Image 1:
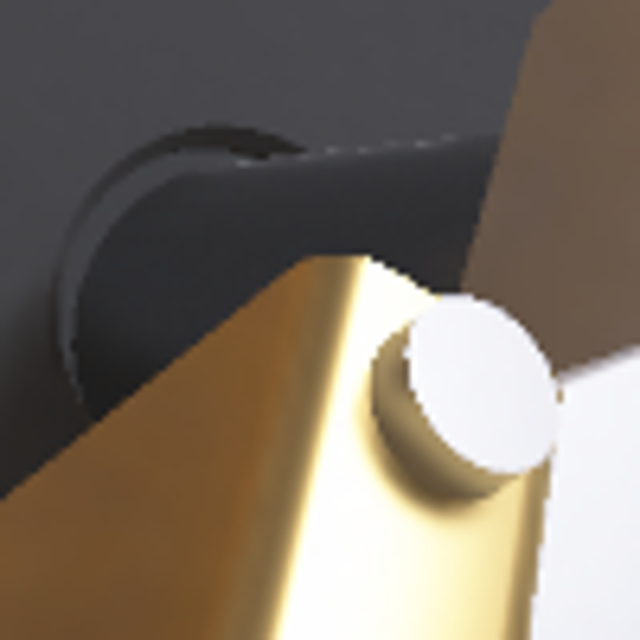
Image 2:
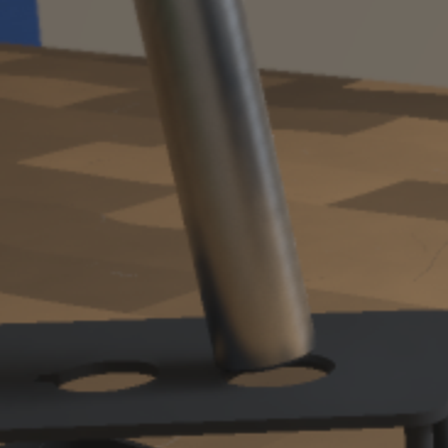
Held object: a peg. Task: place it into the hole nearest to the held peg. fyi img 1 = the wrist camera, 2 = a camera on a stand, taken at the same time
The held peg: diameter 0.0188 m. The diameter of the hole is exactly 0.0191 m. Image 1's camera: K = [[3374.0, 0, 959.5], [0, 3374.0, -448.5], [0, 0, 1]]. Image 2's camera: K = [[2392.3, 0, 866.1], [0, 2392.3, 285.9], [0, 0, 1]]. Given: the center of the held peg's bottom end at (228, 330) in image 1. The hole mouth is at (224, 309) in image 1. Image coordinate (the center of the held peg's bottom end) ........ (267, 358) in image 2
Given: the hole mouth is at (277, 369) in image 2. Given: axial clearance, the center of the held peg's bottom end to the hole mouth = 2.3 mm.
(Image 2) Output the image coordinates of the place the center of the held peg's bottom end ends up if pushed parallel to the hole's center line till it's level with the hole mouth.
(268, 370)
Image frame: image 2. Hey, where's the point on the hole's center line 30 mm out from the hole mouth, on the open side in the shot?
(265, 214)
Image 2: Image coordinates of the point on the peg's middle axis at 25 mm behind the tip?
(239, 231)
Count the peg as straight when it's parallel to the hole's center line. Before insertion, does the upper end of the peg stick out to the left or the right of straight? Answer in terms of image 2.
left
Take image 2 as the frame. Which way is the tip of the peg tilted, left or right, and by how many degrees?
Right, 8 degrees
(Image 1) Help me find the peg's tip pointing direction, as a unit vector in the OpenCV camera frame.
[-0.52, 0.19, 0.83]
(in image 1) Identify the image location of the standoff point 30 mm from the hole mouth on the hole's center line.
(471, 247)
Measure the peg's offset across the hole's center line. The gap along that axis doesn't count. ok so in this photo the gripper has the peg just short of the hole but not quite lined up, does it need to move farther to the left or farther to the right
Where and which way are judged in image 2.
farther to the right
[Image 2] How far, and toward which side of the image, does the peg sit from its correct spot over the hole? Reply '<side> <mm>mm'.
left 1.6mm
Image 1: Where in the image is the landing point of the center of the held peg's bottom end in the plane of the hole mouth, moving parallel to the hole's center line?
(211, 334)
